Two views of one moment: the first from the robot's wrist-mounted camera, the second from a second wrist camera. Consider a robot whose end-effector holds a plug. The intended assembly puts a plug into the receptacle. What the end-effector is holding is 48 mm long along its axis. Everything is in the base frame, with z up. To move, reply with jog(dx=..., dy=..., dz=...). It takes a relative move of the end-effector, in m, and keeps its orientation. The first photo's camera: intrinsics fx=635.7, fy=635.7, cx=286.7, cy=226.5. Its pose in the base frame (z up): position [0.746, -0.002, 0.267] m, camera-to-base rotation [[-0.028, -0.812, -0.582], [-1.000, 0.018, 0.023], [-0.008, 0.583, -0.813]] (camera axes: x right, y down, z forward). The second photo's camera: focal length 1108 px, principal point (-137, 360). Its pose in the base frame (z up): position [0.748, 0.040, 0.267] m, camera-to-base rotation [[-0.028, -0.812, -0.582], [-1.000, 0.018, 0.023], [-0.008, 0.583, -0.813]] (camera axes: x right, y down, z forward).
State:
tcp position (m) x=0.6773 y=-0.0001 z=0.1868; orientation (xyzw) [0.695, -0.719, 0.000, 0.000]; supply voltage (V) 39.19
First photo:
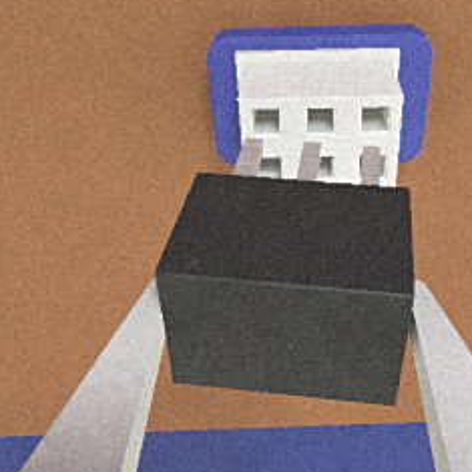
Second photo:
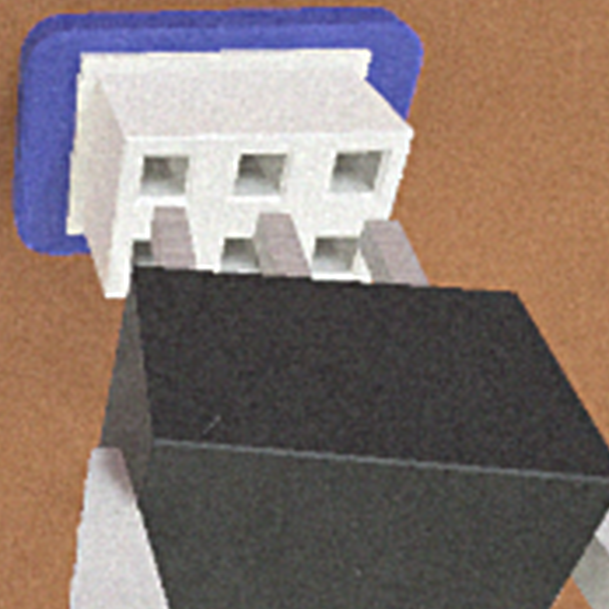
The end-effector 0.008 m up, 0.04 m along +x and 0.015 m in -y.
jog(dx=0.0400, dy=-0.0150, dz=0.0080)
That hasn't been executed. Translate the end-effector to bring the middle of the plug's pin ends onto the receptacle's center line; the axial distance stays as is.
jog(dx=0.0002, dy=-0.0023, dz=0.0000)
